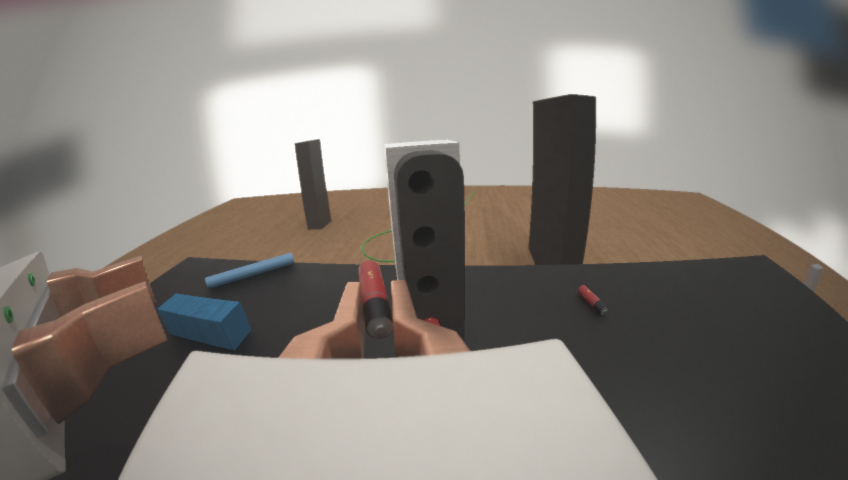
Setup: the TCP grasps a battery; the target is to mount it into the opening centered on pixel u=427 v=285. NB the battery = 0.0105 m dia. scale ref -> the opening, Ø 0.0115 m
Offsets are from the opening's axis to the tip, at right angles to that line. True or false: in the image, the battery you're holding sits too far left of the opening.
True
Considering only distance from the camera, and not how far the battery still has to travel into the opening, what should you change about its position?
Move it farther from the camera
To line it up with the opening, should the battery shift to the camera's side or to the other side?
the other side
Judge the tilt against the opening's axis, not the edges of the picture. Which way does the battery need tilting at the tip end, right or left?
Right
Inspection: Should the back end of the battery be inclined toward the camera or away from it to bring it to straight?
The back end should be inclined 2° toward the camera.
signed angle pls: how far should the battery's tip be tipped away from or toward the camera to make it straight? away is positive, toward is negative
+2°
